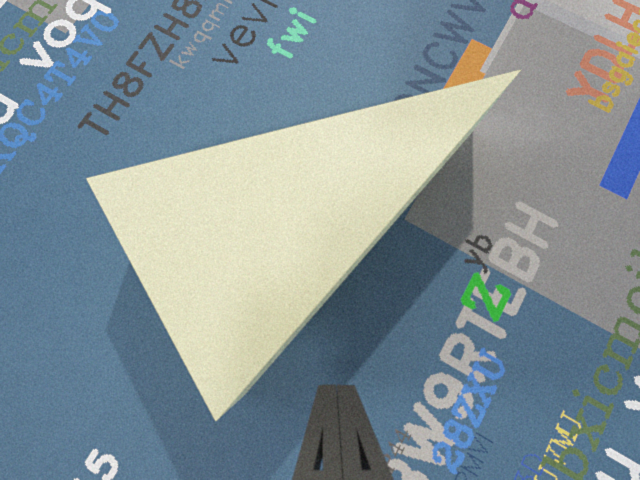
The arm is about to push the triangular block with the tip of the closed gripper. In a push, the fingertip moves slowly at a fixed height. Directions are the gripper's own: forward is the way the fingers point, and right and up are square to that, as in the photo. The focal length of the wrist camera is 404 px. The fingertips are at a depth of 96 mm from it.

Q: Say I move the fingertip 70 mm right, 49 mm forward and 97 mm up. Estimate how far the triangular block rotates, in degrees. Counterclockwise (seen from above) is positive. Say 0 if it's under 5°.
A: 0

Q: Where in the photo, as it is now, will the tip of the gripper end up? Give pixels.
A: (570, 7)

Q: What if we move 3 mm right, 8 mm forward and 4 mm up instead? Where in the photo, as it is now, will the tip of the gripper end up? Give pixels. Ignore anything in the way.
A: (347, 363)
